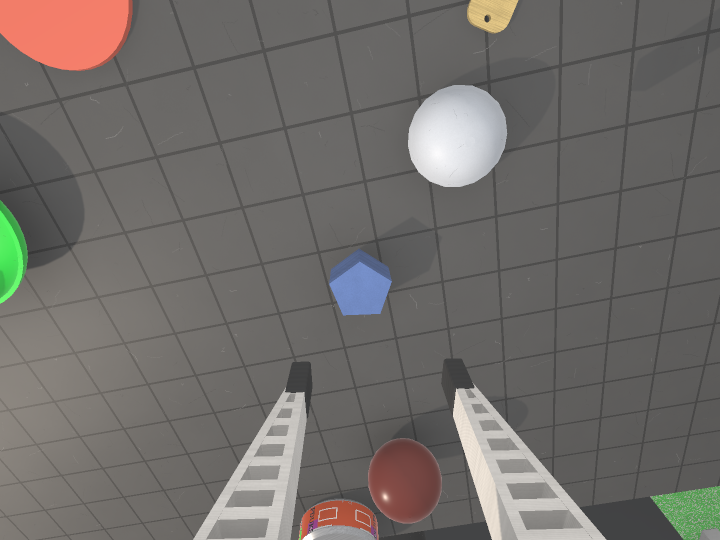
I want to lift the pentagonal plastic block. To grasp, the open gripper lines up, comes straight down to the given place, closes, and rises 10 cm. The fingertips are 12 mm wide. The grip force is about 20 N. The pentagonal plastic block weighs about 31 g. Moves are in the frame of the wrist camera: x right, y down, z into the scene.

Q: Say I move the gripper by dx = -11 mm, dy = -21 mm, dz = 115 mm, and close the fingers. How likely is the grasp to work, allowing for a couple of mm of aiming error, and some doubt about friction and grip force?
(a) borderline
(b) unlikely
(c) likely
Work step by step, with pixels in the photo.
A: Open fingertips: (316, 304) and (393, 303)
Their height above the table: 9 mm
Way in: clear.
The fingers overlap it by 17 mm from their tips.
Width at the pads: 30 mm
Once gripped, the pads press on it about 20° from head-on.
Weight: about 31 g
Center of mass: (360, 283), 18 mm horizontally from the middle of where it's gripped
The pads can hold that.
Answer: c

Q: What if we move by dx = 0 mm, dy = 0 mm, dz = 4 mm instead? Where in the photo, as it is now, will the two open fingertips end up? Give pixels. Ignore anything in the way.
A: (312, 372) and (440, 369)

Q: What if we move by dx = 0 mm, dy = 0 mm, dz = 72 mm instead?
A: (326, 342) and (417, 340)

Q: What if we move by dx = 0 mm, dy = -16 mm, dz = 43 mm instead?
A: (321, 325) and (425, 323)
